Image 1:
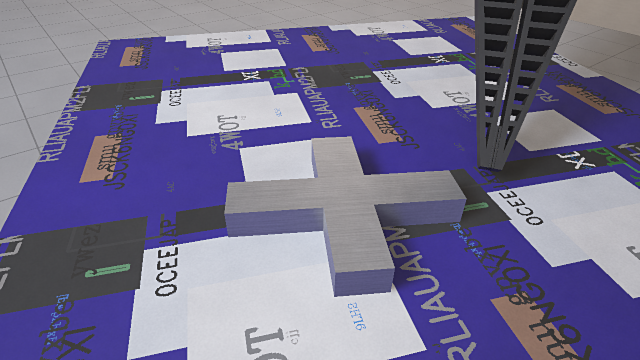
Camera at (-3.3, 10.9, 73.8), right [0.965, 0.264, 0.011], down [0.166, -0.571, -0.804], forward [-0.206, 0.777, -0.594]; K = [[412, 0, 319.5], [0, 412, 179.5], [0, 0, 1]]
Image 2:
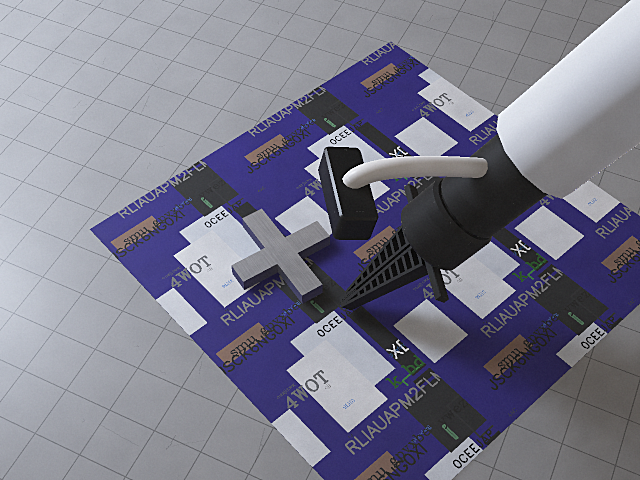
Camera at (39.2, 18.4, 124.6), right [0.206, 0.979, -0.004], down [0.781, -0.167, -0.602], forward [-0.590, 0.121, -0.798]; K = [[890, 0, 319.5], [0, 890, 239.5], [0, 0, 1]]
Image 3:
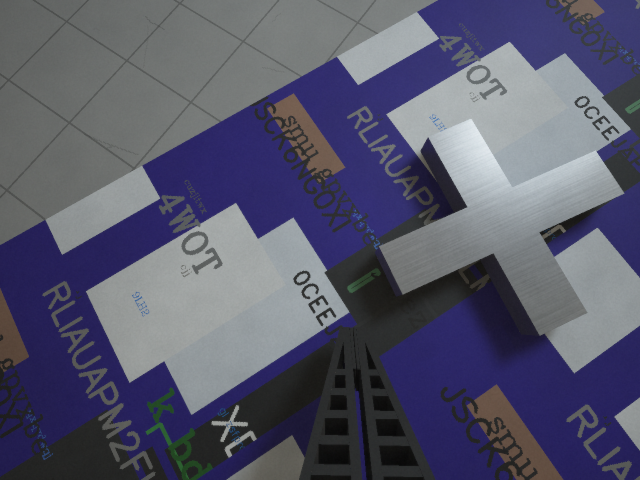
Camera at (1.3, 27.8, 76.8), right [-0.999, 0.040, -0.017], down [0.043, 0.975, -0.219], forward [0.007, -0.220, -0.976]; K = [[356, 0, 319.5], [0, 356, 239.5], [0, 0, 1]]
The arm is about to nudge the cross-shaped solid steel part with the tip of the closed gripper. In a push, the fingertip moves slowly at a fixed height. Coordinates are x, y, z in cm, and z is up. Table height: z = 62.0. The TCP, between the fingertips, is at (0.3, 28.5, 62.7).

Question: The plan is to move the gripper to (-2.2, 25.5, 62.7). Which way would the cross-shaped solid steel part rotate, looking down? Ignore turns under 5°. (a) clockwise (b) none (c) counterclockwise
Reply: a

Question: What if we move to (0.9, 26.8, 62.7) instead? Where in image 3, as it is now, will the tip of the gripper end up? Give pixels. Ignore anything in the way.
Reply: (333, 293)

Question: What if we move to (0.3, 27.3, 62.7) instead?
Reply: (350, 305)
